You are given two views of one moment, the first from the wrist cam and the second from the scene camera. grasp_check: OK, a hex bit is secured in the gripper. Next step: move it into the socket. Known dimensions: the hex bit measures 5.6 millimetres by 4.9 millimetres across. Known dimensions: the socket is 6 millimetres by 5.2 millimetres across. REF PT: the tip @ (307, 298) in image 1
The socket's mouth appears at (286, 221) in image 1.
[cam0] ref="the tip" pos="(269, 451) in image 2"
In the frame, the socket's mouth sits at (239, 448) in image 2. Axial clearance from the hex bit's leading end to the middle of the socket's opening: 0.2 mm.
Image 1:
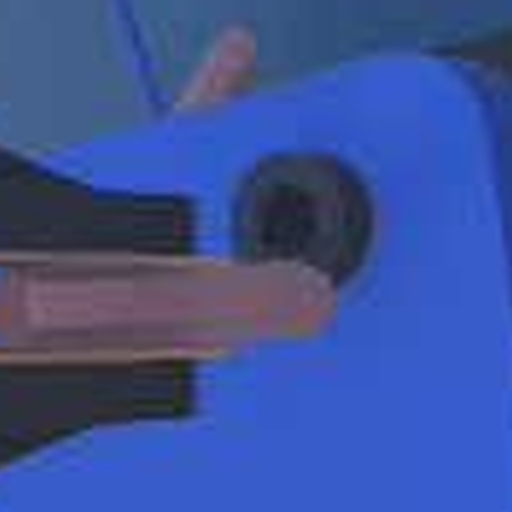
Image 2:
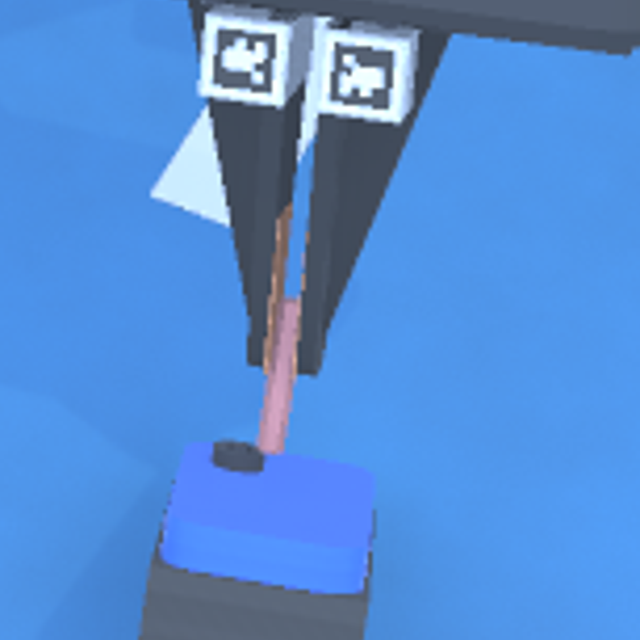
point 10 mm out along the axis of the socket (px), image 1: (204, 220)
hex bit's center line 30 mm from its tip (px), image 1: (28, 310)
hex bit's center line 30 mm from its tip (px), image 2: (291, 310)
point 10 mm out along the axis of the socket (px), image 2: (247, 401)
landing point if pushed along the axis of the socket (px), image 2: (269, 451)
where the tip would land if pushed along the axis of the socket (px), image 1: (308, 298)
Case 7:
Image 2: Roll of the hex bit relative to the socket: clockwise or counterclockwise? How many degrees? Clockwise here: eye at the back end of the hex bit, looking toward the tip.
0°
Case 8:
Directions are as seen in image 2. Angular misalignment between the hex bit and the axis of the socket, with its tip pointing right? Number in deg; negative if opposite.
0
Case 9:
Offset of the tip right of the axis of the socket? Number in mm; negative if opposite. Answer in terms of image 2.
6.1
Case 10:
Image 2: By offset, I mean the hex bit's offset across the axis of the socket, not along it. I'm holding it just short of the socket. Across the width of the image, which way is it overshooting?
To the right.
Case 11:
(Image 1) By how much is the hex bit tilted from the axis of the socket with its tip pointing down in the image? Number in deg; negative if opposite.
0
